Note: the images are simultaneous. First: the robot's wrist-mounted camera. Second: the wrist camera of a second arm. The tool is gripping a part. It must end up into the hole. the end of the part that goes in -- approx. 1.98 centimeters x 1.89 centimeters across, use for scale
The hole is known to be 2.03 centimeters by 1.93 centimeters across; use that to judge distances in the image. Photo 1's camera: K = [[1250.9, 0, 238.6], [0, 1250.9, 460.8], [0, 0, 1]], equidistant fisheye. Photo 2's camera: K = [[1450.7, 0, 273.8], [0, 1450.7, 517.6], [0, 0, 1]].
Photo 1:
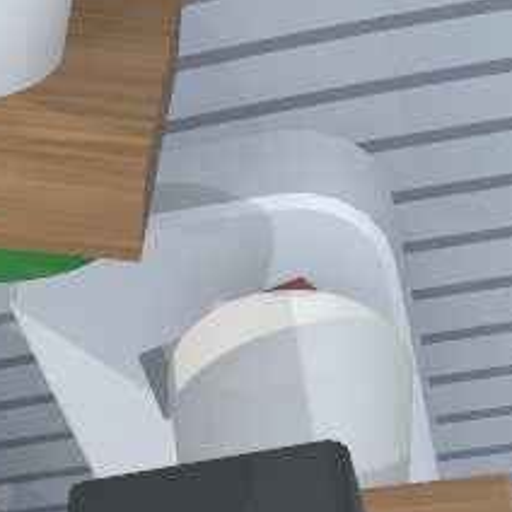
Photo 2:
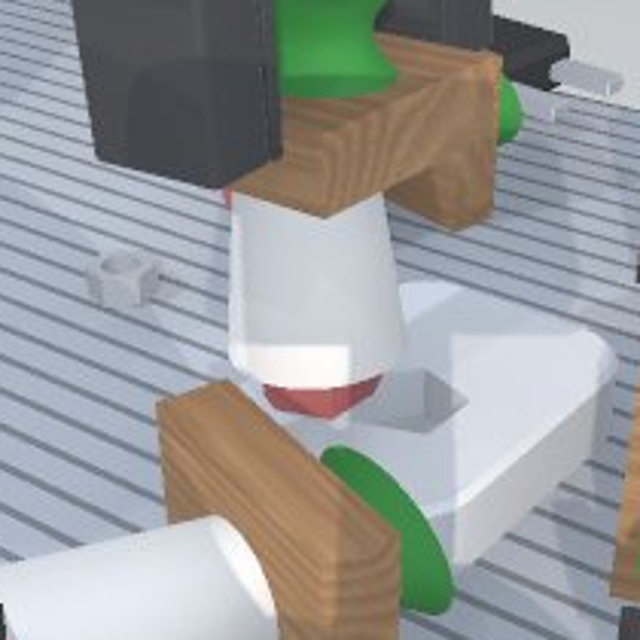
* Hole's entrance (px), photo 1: [213, 380]
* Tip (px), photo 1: [288, 329]
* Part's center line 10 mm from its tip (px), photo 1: [291, 385]
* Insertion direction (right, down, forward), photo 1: [0.06, -0.75, 0.66]
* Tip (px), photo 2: [321, 393]
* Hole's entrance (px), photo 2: [406, 400]
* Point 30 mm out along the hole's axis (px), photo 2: [410, 234]
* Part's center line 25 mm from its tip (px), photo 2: [310, 255]
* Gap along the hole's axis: 0.7 mm
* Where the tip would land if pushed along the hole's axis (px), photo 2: [321, 397]
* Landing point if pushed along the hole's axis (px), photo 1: [288, 325]

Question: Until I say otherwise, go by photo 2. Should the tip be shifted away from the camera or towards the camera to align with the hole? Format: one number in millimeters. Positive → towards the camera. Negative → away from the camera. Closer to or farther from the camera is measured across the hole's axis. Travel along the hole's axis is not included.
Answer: 0.9

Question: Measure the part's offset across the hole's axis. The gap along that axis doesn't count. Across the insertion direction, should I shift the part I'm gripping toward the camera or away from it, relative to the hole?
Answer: I should shift it toward the camera.

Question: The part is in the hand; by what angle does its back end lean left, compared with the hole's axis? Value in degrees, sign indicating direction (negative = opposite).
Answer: 3

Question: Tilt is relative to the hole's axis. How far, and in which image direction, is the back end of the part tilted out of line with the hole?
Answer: 3° to the left

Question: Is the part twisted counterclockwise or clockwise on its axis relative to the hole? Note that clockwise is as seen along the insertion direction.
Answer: Clockwise

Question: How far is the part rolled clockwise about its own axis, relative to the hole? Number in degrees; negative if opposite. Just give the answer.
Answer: 5

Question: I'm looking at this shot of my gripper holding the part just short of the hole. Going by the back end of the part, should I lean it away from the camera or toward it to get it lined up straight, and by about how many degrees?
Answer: Toward the camera, 2°

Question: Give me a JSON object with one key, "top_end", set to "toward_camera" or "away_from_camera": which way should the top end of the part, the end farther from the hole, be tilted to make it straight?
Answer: {"top_end": "toward_camera"}
